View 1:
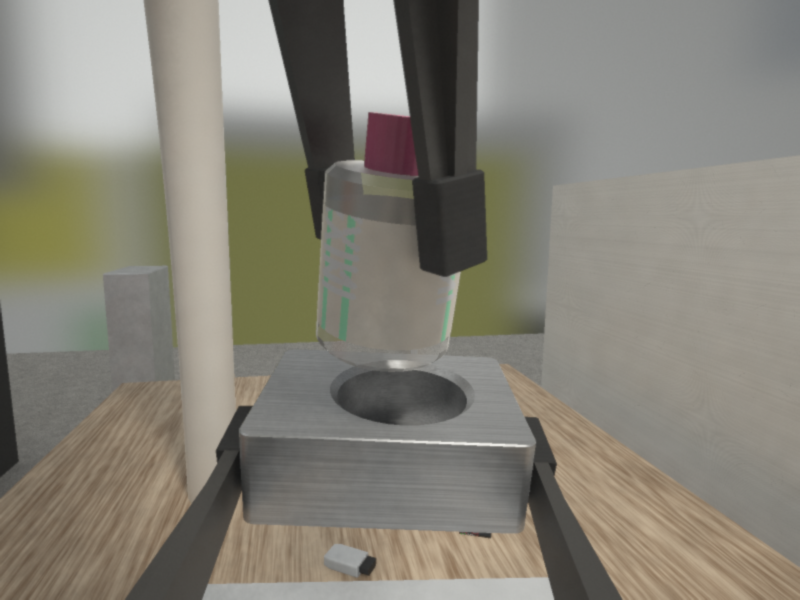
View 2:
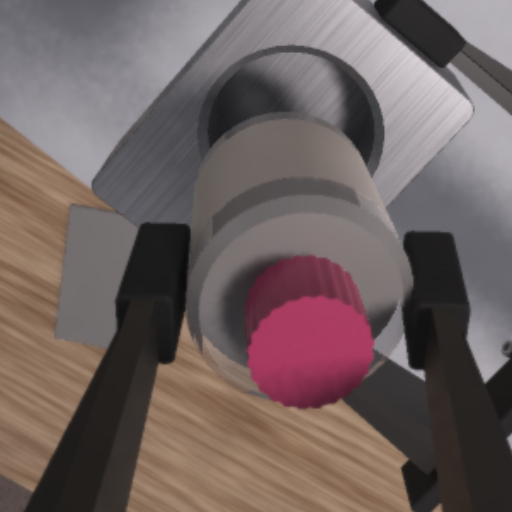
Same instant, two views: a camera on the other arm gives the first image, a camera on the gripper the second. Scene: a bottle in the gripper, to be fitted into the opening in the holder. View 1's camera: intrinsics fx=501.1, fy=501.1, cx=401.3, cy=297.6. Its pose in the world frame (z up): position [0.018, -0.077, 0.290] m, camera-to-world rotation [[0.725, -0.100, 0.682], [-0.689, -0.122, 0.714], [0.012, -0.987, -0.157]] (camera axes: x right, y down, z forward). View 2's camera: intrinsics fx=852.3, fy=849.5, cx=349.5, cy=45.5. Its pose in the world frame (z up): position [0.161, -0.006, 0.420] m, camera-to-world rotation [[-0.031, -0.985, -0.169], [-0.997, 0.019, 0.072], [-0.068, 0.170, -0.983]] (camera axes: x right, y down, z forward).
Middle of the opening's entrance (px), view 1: [402, 388]
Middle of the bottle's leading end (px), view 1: [382, 342]
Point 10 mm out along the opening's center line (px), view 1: [404, 355]
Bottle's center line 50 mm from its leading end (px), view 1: [403, 148]
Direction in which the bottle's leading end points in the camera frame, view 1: [-0.11, 0.93, 0.35]
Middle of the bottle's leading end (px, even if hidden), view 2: [282, 191]
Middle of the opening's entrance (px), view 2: [291, 135]
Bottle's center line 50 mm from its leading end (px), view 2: [306, 325]
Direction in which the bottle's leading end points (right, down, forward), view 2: [-0.15, -0.22, 0.96]
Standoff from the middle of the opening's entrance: 14.6 mm
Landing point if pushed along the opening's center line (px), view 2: [284, 165]
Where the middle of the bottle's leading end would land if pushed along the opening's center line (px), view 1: [380, 392]
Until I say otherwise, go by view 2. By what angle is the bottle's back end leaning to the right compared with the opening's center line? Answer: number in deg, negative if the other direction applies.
6
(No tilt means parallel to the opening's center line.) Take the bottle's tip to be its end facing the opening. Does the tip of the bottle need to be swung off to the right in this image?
Yes.
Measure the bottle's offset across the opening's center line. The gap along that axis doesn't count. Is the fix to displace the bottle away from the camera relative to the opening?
No
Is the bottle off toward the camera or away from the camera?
away from the camera
